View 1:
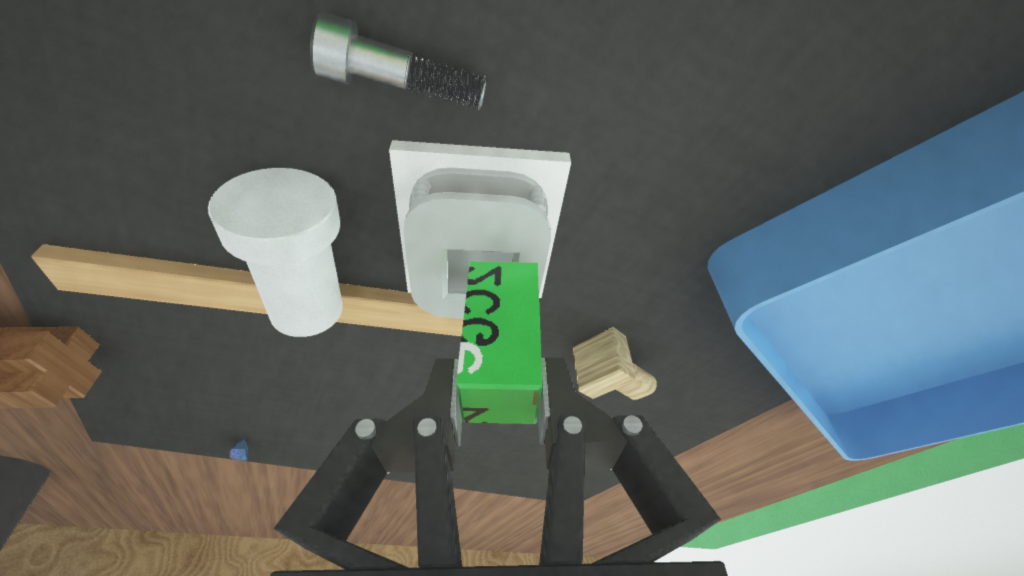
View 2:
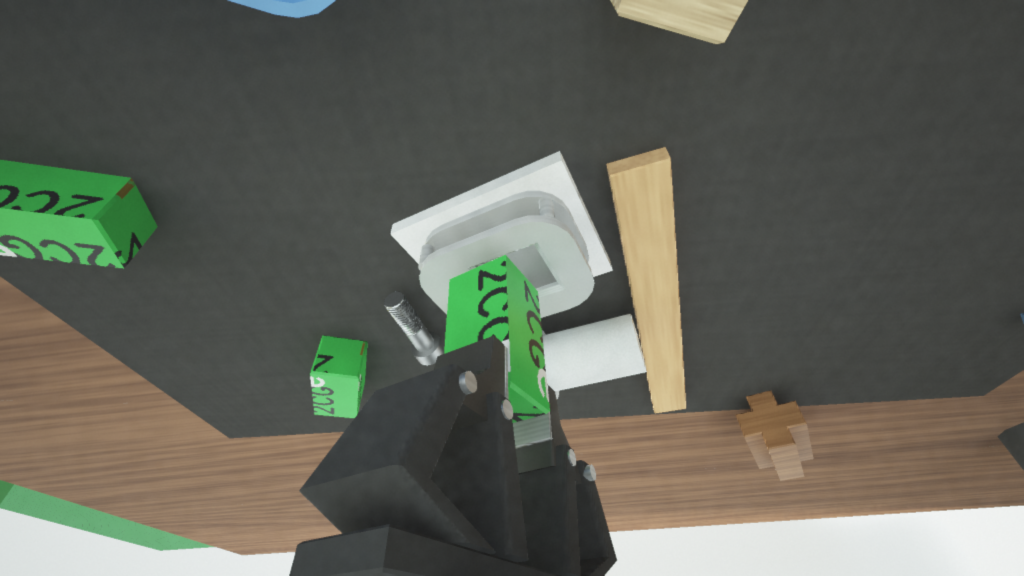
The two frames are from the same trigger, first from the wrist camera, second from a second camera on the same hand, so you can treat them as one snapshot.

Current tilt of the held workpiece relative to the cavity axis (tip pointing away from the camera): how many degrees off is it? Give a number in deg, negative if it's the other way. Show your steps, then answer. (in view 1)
If it were straight, the held workpiece would be seen about 48° from end-on
It's seen about 48° from end-on
Its back end leans 48 - 48 = 0°
Answer: 0

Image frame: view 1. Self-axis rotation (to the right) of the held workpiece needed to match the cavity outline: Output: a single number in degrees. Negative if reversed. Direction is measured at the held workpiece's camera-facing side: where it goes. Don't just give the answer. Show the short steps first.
Across its tip, its midline runs from [474, 282] to [533, 283]
Matched to the cavity, that would run from [474, 280] to [532, 284]
So it's rolled about 4° to the left
Answer: 4

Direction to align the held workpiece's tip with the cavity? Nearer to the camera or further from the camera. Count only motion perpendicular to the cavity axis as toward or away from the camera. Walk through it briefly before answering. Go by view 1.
View 1: tip at [503, 282], cavity at [479, 277]
View 2: tip at [494, 283], cavity at [518, 278]
Let g be the gap along the axis, d the offset away from view 1's camera, and s the offset to the right in view 1
s ≈ 8.9 mm
In view 1 it looks 1.5 mm out along the axis: 0.73 g + 0.68 d - 0.03 s = 1.5
In view 2 it looks 1.2 mm out along the axis: 0.74 g - 0.3 d - 0.61 s = 1.2
Solving: g = 7.0 mm, d = -4.9 mm
Answer: Further

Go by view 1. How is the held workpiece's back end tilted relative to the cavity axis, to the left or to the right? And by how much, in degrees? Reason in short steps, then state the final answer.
Tip at [503, 282]
30 mm back along its center line: [501, 354]
If it were straight, that would be at [504, 354]
The difference has a component of 3.6 px to the left
At about 3.23 px/mm, that's 3.6 / 3.23 = 1.1 mm
Its back end leans asin(1.1 / 30) = 2° that way, so its tip points to the right
Answer: Left, 2 degrees

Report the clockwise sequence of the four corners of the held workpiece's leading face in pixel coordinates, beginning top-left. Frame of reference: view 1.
[472, 261], [534, 262], [531, 302], [475, 300]

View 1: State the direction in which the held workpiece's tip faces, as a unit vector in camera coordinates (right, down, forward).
[0.01, -0.75, 0.67]

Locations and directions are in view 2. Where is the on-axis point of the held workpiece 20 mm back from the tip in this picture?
[495, 330]

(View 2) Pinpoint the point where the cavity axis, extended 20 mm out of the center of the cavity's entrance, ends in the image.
[520, 321]

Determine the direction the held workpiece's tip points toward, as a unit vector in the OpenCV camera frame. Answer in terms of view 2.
[-0.04, -0.77, 0.64]

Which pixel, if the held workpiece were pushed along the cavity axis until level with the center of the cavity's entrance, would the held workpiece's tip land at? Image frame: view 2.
[494, 269]

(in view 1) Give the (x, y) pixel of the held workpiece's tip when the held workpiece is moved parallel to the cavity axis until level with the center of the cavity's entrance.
[503, 268]

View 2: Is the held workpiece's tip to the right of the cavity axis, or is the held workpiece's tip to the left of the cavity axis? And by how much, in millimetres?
Left, 8.6 mm
